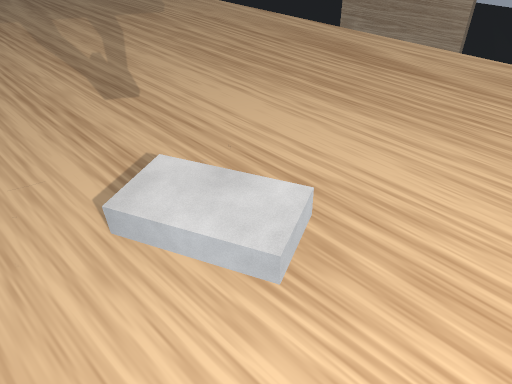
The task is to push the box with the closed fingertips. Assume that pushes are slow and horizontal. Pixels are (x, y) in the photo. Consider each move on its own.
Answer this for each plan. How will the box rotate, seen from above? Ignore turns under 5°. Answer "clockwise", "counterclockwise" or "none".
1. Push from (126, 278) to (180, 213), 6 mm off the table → clockwise
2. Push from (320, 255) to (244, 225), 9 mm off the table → none
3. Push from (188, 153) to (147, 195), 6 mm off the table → counterclockwise
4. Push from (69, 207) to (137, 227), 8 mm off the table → counterclockwise
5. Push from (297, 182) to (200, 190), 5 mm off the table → counterclockwise
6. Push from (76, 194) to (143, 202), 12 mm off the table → none
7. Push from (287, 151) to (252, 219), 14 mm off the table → clockwise
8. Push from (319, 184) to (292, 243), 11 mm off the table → clockwise
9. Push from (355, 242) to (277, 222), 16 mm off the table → none
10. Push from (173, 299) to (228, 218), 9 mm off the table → counterclockwise
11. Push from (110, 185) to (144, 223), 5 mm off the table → counterclockwise
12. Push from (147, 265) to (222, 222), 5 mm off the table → counterclockwise
